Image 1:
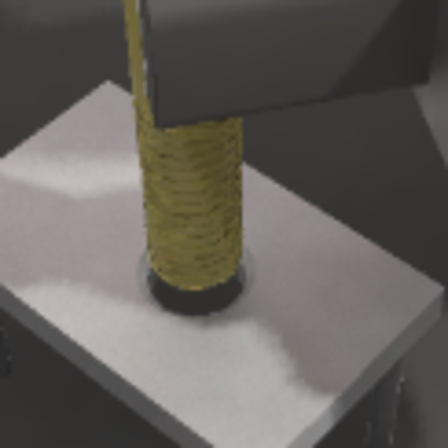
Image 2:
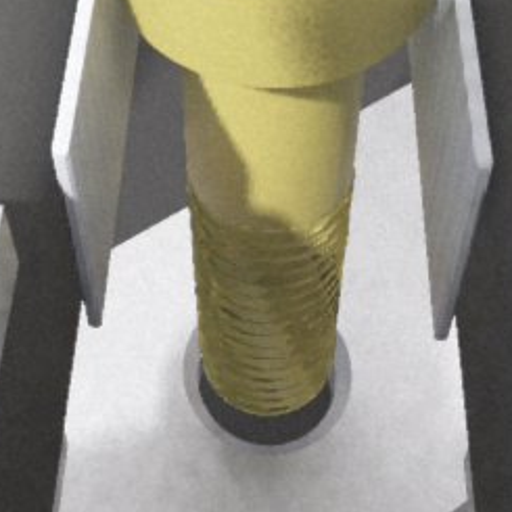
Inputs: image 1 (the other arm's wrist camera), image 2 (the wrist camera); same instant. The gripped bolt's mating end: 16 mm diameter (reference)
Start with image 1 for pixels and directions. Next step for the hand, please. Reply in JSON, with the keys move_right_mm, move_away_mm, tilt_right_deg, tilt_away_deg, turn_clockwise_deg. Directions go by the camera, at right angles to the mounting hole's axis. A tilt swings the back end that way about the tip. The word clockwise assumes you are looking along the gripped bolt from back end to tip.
{"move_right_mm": -0.1, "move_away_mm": 0.3, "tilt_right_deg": 0, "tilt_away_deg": 2, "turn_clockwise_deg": 0}

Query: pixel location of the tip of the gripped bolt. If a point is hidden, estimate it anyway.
[195, 254]

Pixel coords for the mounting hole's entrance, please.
[196, 270]

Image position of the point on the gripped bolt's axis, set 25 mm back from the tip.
[190, 150]

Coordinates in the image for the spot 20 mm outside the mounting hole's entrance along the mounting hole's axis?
[191, 189]

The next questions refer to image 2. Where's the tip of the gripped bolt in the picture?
[266, 350]

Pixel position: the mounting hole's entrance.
[267, 368]

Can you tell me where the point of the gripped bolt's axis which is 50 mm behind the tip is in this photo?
[271, 86]

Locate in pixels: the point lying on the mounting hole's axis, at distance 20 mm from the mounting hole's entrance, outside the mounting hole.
[275, 285]

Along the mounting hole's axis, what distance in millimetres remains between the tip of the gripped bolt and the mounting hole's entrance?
5 mm

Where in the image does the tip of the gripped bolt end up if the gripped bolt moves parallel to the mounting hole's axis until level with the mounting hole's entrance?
[264, 368]

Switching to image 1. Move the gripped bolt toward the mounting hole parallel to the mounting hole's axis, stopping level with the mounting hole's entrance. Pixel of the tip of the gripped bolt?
[196, 272]
